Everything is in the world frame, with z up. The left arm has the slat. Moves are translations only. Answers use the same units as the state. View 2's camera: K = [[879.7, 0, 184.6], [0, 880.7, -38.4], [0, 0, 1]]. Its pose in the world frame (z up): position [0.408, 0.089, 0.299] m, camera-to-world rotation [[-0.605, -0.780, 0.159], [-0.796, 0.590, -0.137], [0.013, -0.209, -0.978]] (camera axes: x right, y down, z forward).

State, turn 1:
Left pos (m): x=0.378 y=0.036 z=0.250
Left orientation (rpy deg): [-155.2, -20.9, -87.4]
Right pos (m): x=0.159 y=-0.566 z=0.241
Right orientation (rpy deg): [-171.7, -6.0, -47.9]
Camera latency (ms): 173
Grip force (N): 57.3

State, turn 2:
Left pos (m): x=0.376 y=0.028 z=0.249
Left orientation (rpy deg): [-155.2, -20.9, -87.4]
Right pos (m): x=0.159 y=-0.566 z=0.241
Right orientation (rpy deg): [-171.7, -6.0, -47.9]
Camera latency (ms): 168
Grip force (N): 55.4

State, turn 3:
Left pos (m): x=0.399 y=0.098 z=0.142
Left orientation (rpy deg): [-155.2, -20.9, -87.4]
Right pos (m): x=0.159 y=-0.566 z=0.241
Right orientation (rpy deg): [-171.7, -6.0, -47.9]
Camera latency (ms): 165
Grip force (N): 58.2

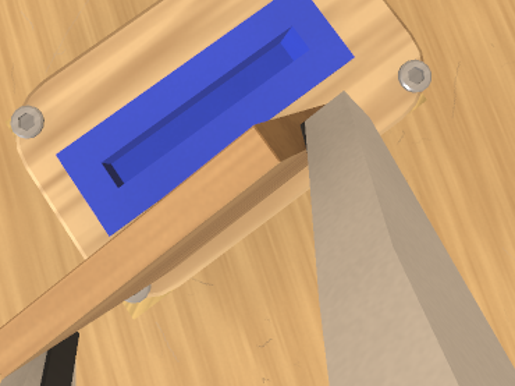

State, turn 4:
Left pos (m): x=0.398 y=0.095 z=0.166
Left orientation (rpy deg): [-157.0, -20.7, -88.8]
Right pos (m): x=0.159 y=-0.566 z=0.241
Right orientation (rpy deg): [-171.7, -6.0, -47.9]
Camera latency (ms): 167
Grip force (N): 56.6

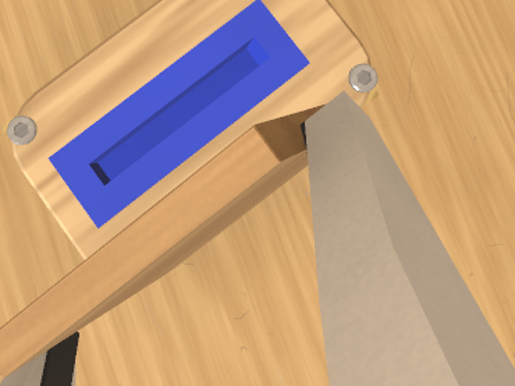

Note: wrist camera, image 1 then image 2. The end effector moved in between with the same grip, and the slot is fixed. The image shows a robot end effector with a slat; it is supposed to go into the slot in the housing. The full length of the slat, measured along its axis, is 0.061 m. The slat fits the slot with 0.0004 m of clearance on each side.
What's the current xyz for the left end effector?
x=0.398 y=0.095 z=0.166

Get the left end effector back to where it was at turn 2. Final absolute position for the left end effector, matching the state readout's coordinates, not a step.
x=0.376 y=0.028 z=0.249
